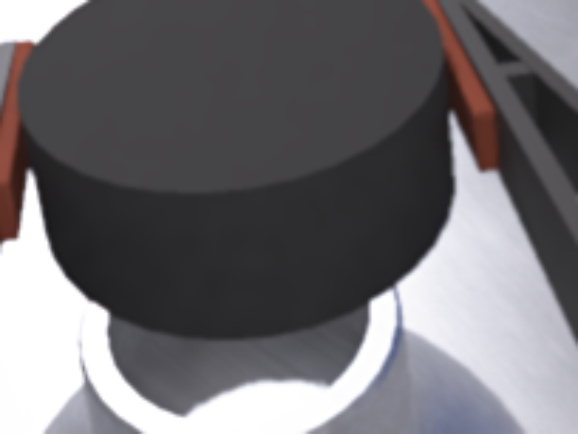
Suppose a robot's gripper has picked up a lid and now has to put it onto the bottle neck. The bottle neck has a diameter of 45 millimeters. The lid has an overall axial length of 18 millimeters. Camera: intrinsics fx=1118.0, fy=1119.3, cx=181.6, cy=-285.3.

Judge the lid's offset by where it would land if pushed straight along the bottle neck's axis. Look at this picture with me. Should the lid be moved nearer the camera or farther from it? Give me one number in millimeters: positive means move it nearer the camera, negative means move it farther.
-10.1 mm
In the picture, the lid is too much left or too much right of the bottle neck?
Too much right
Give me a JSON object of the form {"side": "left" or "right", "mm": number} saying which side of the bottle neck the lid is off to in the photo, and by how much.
{"side": "right", "mm": 3.7}
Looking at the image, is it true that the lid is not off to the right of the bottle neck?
No
